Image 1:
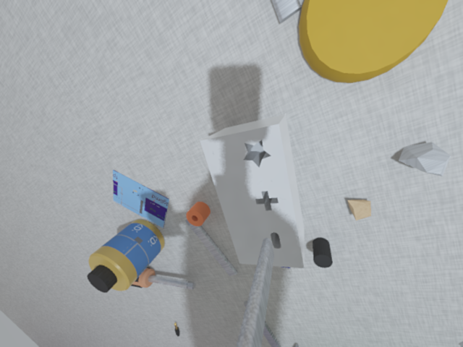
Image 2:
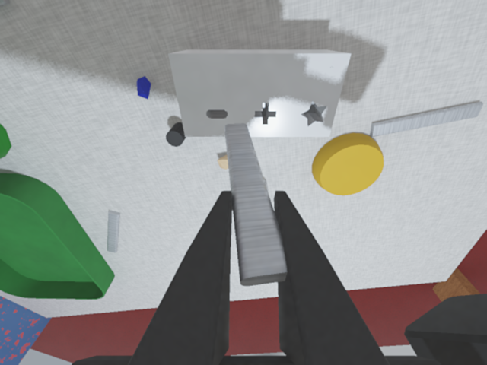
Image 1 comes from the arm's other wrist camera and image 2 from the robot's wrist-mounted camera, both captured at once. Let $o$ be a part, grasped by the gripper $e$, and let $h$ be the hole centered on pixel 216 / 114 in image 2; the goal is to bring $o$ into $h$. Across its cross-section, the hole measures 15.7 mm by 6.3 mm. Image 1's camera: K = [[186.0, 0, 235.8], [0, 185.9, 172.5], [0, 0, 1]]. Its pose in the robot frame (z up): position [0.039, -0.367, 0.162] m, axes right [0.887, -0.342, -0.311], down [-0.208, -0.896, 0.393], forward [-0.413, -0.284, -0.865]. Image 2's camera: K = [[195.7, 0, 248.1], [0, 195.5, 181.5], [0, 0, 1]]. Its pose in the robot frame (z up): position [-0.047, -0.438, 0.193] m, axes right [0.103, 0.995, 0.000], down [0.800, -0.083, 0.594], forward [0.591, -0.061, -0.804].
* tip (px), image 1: (268, 248)
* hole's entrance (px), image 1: (275, 240)
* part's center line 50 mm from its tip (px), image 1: (252, 330)
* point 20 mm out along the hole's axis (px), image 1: (272, 261)
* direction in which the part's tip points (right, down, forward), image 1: [0.28, -0.26, 0.92]
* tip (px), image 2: (236, 127)
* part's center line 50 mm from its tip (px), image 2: (246, 176)
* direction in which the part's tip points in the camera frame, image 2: [-0.14, -0.64, 0.76]
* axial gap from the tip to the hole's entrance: 23.5 mm
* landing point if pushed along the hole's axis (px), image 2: (237, 115)
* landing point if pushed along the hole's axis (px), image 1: (273, 224)
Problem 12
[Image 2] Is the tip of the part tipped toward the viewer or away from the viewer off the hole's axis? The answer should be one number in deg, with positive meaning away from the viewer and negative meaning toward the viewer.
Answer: -1
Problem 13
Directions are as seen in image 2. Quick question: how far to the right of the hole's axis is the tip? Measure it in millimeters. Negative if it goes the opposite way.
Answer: 14.7
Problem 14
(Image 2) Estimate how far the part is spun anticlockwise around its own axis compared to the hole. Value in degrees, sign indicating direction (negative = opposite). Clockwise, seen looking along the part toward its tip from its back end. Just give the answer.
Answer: 0
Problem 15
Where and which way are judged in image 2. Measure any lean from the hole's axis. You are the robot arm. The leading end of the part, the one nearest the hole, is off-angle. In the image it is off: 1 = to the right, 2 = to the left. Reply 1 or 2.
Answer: 2
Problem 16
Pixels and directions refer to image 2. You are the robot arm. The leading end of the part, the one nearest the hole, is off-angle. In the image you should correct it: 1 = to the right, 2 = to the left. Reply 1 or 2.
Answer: 1
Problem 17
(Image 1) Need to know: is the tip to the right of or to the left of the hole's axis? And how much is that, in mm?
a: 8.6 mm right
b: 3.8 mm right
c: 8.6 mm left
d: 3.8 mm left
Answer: d
